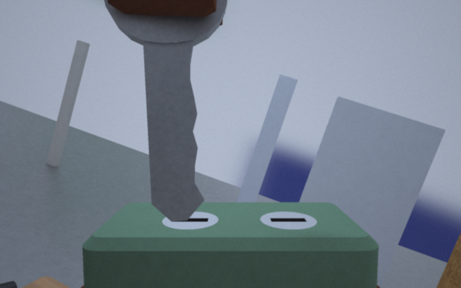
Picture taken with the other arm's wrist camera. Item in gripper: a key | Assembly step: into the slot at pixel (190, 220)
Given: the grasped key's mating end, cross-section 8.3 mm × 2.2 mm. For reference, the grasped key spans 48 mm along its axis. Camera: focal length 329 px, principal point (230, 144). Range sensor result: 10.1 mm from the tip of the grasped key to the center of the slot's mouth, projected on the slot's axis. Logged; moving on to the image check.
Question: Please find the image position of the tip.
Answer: (179, 219)
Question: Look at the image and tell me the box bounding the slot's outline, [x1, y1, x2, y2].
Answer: [172, 218, 208, 221]
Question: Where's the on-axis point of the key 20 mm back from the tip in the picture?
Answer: (172, 97)
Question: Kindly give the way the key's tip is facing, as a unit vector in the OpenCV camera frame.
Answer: [0.06, 1.00, -0.02]
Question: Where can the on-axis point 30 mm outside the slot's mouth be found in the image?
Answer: (189, 102)
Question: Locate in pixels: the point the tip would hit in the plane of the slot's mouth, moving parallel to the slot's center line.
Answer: (180, 279)
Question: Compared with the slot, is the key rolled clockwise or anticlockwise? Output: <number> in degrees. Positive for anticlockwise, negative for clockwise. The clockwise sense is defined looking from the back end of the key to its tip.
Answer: +6
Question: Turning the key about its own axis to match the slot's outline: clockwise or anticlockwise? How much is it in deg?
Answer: 6° clockwise
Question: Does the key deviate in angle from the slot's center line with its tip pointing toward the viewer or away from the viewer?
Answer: Toward
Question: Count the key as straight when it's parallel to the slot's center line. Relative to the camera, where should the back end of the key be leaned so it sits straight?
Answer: Toward the camera
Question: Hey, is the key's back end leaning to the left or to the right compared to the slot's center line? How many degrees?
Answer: 2° left
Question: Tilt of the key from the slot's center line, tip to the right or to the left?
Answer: Right
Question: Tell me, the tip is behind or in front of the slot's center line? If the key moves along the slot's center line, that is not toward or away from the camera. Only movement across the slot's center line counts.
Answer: In front
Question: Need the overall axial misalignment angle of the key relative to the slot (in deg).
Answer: 7
